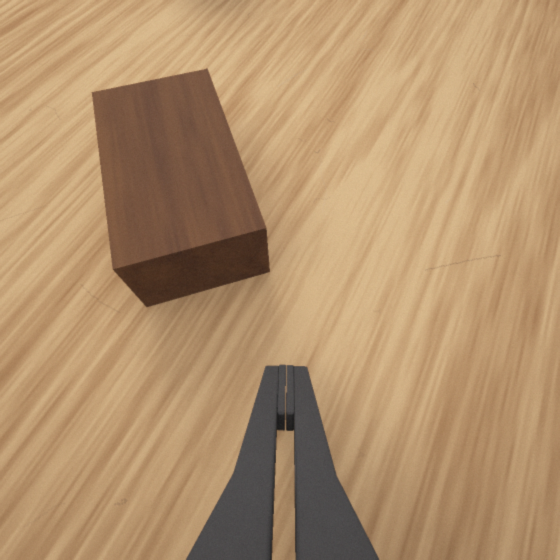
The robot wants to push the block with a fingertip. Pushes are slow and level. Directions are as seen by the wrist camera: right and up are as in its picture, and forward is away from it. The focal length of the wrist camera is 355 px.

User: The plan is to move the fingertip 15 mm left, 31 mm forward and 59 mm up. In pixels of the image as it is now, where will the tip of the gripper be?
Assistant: (251, 217)

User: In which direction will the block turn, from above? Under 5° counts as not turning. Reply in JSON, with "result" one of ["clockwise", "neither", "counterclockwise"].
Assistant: {"result": "counterclockwise"}
